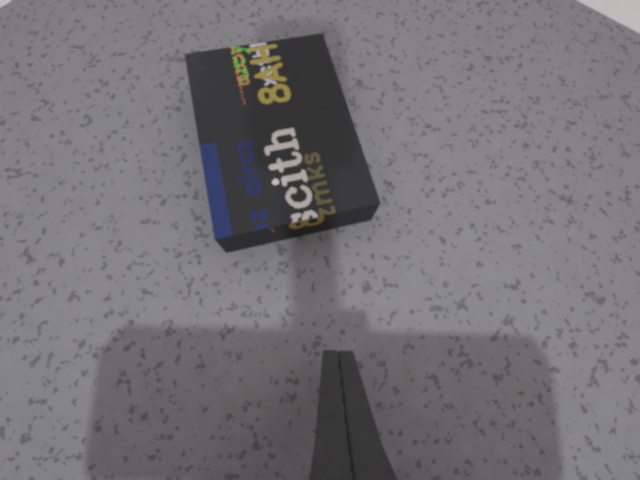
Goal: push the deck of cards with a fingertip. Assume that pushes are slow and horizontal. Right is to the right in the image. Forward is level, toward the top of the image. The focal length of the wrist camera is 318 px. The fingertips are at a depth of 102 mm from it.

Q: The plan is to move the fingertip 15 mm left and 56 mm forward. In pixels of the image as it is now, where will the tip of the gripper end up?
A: (294, 207)

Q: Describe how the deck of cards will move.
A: It slides along with almost no turn.
